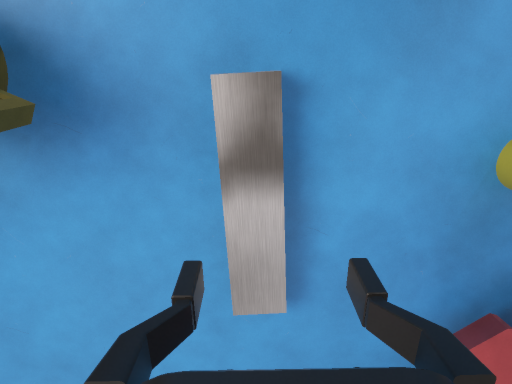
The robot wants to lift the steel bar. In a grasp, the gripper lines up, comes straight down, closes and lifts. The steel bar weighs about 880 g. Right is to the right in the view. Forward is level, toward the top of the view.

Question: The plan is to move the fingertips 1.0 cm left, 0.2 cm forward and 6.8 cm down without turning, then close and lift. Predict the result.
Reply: It's held firmly, and lifts cleanly.

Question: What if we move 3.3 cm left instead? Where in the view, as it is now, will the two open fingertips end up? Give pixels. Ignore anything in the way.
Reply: (134, 275) and (278, 273)

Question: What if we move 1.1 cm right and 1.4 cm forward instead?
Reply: (225, 250) and (374, 247)

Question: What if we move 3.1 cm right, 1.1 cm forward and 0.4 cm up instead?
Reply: (267, 260) and (417, 257)

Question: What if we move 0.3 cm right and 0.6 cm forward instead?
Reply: (208, 264) and (354, 262)
